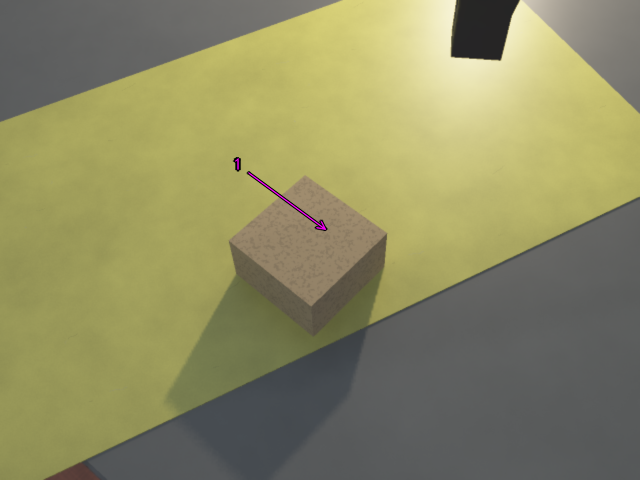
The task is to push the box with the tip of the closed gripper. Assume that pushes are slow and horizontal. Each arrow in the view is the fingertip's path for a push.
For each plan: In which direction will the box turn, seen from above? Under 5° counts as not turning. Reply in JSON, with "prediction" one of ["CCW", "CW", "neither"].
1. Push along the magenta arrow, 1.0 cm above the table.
{"prediction": "CW"}
